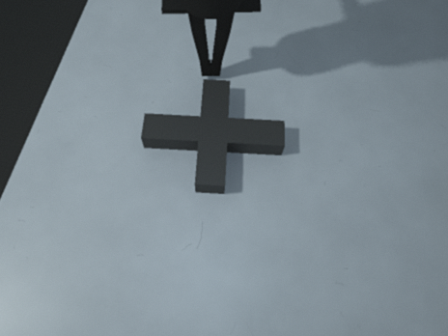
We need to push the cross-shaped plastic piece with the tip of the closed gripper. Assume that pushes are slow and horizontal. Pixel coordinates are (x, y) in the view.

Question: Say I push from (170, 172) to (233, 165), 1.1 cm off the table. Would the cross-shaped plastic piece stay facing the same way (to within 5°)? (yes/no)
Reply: no
